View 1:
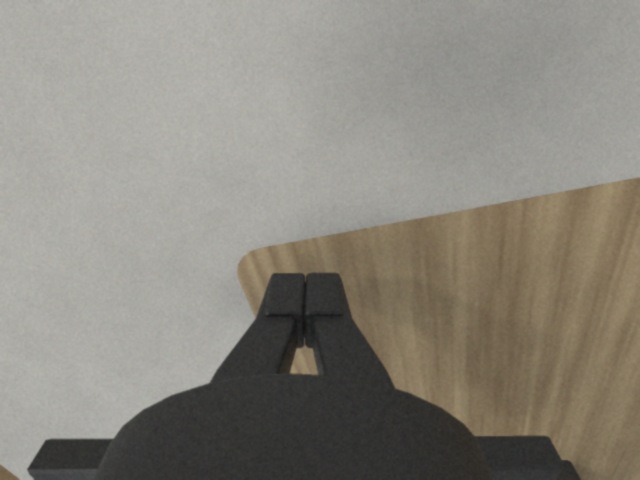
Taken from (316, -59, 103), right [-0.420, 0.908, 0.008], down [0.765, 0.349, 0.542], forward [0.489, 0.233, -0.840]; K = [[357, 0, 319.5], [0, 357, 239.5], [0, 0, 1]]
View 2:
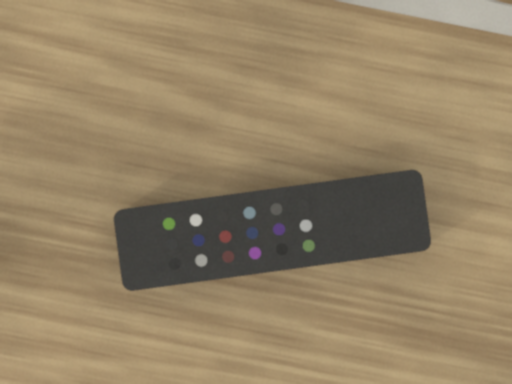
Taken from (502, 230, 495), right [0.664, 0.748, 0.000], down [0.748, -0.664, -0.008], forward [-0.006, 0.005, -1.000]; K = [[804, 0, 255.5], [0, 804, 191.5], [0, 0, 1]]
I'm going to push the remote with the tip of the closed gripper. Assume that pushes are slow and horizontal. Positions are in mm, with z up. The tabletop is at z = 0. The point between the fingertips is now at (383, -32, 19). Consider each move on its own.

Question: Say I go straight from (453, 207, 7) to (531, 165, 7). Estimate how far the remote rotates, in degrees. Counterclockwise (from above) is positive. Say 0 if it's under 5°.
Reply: 39

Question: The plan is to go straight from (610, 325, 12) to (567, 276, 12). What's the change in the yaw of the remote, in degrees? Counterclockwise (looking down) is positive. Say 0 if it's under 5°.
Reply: 0

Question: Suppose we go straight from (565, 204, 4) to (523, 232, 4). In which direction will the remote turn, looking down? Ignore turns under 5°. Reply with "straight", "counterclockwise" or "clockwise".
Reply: counterclockwise

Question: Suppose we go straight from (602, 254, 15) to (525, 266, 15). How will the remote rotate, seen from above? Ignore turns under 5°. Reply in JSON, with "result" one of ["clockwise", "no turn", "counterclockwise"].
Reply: {"result": "counterclockwise"}

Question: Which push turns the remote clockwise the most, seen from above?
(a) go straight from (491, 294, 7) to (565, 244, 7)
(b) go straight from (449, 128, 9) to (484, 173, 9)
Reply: (a)
